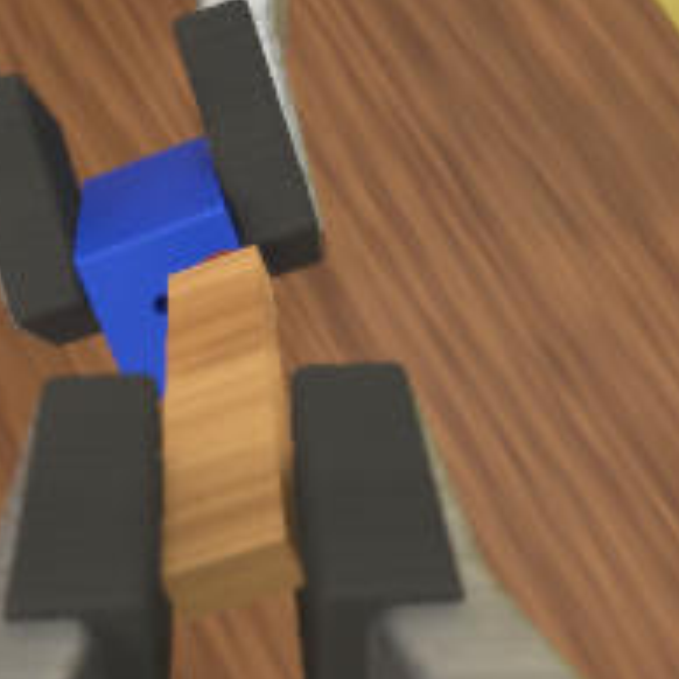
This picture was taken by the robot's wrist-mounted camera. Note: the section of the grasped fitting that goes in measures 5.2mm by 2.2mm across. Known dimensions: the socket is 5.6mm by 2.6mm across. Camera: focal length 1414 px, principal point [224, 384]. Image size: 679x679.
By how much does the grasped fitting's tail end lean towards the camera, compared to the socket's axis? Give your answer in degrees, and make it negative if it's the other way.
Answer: -8

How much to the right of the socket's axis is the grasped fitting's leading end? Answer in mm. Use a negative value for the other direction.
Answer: 6

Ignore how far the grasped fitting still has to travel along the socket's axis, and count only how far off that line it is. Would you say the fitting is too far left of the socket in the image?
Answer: No

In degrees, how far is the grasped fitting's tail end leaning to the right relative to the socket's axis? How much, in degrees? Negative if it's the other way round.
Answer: -4

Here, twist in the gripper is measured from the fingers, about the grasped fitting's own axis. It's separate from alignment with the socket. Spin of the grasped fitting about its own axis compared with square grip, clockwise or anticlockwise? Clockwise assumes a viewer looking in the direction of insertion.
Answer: Anticlockwise

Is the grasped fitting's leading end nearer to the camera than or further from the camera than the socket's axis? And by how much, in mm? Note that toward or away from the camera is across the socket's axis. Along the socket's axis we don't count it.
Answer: Nearer, 5 mm

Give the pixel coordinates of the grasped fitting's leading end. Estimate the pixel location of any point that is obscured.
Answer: [219, 256]

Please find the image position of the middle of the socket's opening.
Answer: [174, 300]

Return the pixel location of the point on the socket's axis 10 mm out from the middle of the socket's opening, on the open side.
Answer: [177, 325]

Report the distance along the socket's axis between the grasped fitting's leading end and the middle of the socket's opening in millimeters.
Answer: 2 mm

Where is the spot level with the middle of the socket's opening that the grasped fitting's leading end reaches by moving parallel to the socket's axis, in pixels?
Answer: [218, 252]

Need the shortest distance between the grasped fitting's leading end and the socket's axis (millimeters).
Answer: 8 mm
